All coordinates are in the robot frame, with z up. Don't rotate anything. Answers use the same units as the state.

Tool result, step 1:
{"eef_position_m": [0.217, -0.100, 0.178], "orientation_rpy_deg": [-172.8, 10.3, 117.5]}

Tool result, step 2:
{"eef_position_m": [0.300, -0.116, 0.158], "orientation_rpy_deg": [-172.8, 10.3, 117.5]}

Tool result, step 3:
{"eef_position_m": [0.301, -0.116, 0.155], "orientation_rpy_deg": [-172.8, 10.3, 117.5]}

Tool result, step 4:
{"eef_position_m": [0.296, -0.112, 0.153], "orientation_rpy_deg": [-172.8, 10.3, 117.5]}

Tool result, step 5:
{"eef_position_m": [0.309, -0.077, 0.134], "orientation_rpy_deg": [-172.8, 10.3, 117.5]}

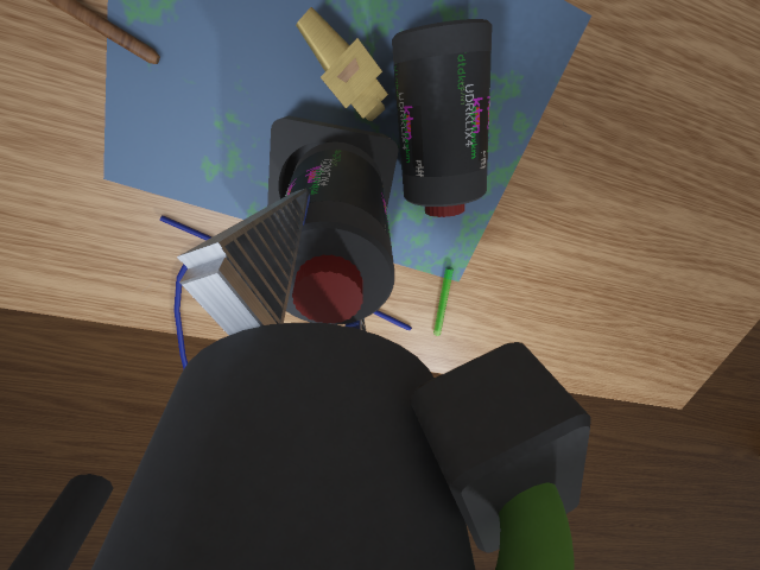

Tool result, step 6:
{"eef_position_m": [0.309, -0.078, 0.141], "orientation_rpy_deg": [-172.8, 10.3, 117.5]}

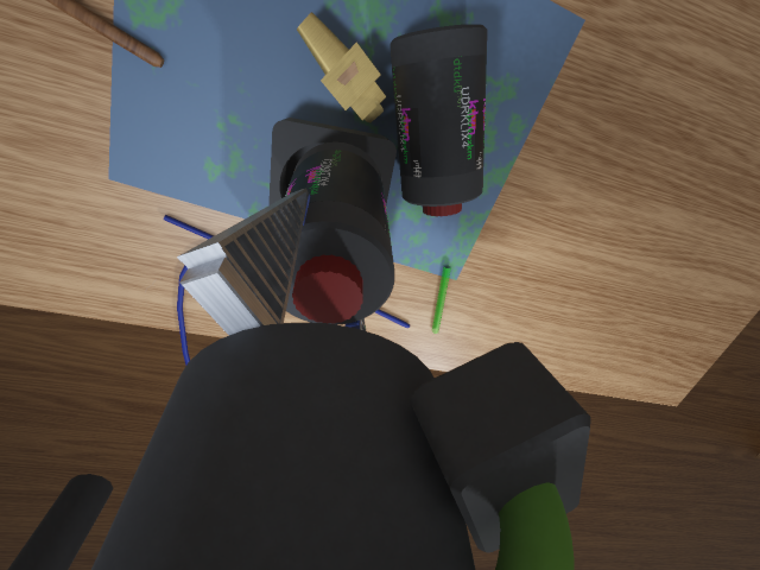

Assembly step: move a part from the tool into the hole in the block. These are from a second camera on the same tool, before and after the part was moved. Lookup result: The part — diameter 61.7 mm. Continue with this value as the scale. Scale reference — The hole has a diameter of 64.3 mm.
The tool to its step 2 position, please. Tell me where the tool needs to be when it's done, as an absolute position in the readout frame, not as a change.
[0.300, -0.116, 0.158]
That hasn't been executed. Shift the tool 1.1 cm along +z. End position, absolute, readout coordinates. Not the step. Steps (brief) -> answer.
Now at [0.309, -0.078, 0.141]
Move by [0.000, 0.000, 0.011]
x: 0.309 + 0.000 = 0.309
y: -0.078 + 0.000 = -0.078
z: 0.141 + 0.011 = 0.152
So: [0.309, -0.078, 0.152]
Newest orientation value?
[-172.8, 10.3, 117.5]
